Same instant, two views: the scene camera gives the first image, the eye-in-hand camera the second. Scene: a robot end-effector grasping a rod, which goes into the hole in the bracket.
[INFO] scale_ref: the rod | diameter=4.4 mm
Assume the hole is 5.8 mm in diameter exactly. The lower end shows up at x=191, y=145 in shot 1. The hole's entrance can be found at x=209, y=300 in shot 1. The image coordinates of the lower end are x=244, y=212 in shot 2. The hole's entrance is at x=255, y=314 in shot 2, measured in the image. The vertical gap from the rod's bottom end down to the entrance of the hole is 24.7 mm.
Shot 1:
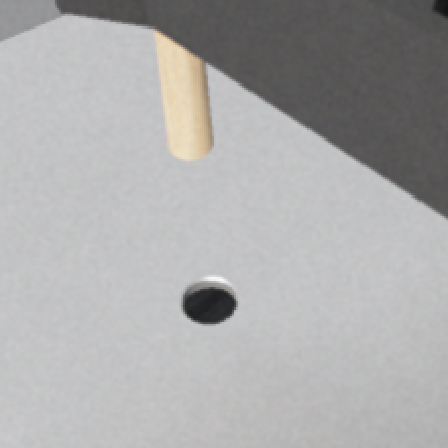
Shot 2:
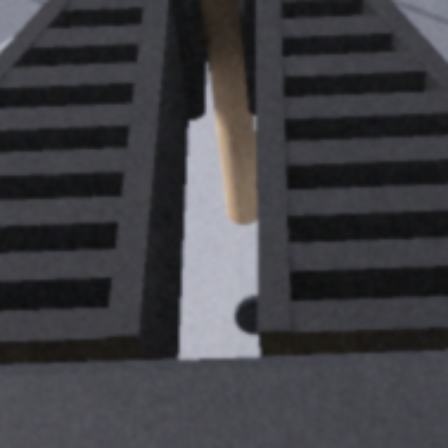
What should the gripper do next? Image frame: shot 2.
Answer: It's lined up and straight, so push it straight in.
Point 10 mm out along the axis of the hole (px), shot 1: x=203, y=242
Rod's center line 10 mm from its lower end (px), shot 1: x=183, y=75
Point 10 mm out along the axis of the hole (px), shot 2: x=250, y=277
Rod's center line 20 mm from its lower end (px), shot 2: x=233, y=110
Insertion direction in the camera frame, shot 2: [0.06, 0.73, 0.68]
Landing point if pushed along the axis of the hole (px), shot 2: x=257, y=312
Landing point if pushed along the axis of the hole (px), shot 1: x=207, y=298
